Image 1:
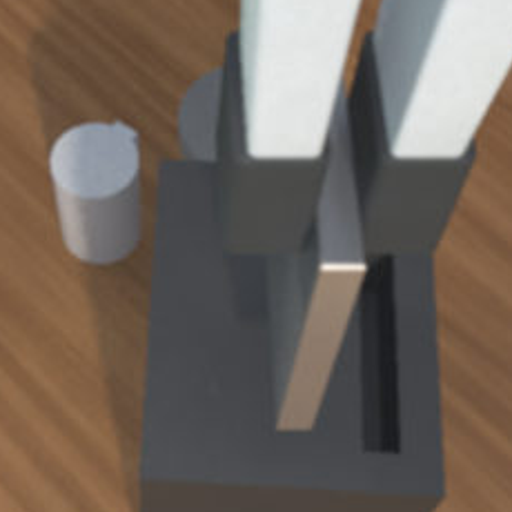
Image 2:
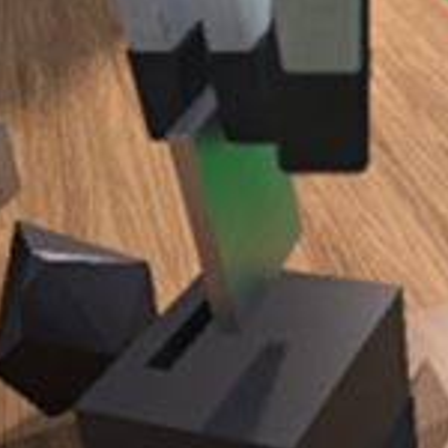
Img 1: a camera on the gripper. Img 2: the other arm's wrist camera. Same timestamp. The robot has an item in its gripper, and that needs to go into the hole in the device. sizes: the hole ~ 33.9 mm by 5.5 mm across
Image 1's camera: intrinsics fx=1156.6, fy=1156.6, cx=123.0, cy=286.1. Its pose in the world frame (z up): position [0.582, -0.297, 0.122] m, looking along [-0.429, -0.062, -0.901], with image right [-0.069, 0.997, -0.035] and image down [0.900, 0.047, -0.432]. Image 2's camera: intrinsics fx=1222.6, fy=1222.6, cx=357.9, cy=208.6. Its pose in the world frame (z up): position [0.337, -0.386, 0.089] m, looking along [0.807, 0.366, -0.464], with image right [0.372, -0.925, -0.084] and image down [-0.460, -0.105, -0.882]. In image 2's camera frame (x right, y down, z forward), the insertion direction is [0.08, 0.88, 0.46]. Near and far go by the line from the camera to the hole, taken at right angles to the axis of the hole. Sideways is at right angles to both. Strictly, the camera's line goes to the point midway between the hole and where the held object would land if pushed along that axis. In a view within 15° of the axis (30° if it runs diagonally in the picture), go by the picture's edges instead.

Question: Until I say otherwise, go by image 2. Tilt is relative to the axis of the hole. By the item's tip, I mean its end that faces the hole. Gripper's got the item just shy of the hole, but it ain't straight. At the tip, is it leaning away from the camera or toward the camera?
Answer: Away
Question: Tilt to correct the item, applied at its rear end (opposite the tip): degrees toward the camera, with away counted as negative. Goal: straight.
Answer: -4°
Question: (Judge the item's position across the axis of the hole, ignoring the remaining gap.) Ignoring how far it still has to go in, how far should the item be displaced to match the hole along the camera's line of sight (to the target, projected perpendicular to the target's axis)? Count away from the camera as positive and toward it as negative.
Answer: +6.2 mm
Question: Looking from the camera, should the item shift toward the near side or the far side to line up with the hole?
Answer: Far side
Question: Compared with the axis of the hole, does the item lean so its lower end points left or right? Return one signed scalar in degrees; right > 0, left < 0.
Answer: 4
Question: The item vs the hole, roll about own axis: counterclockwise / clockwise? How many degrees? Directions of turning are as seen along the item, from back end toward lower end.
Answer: counterclockwise, 3°
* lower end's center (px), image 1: (286, 324)
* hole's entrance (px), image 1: (378, 345)
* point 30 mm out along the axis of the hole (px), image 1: (417, 255)
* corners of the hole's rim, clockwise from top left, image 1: (358, 245), (393, 247), (401, 453), (362, 451)
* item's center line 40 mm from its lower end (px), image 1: (328, 153)
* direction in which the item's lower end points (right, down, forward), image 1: [0.00, 0.52, 0.86]
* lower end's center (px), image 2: (263, 281)
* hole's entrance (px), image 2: (198, 321)
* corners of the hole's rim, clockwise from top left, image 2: (225, 276), (248, 280), (168, 371), (142, 367)
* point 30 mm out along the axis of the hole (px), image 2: (175, 187)
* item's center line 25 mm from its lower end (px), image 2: (237, 170)
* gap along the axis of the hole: 10.4 mm
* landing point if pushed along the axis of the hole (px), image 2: (269, 326)
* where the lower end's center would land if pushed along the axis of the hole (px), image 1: (280, 352)
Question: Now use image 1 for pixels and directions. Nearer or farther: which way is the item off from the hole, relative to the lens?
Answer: Nearer
